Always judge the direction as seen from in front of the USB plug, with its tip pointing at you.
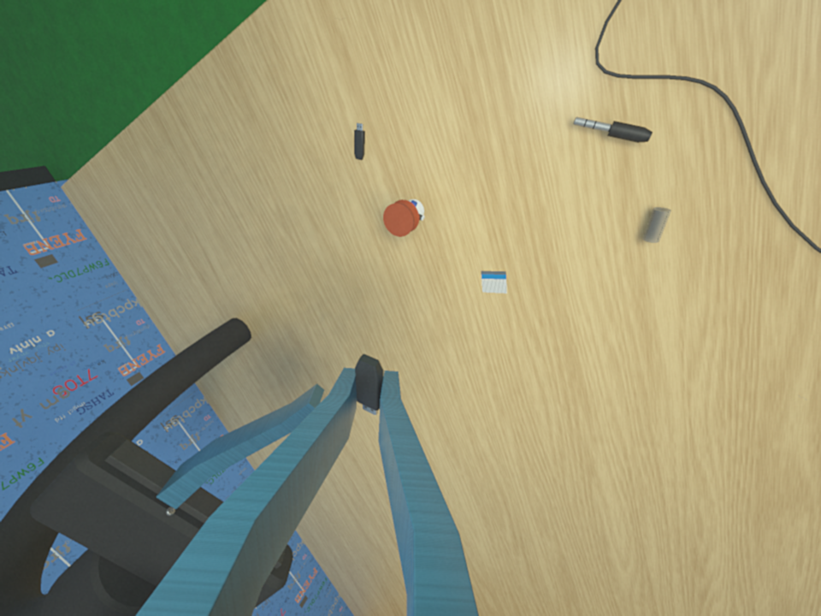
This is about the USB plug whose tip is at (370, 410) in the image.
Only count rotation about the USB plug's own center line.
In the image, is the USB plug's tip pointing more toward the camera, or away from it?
Away
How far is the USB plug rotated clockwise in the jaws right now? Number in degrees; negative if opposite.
-24.1
